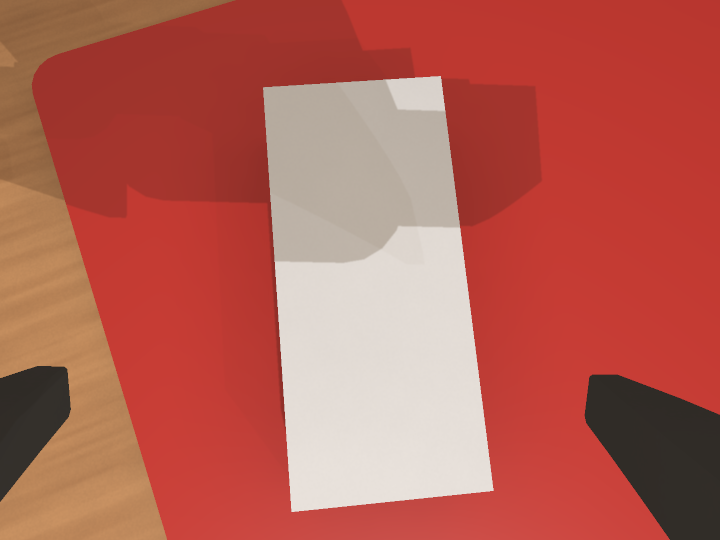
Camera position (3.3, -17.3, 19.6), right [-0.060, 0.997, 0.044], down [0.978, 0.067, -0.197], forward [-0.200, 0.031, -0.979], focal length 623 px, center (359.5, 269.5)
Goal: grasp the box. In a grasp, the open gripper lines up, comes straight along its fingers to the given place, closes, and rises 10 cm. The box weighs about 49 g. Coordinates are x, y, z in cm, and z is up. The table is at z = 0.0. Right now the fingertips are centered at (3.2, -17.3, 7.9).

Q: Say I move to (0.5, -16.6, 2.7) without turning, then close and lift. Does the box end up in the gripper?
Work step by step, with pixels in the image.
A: Open fingertips: (188, 290) and (534, 297)
Their height above the table: 2.7 cm
Way in: clear.
The fingers overlap it by 1.0 cm from their tips.
Width at the pads: 5.1 cm
Once gripped, the pads press on it about 5° from head-on.
Weight: about 49 g
Center of mass: (368, 288)
The pads can hold that.
Answer: Yes
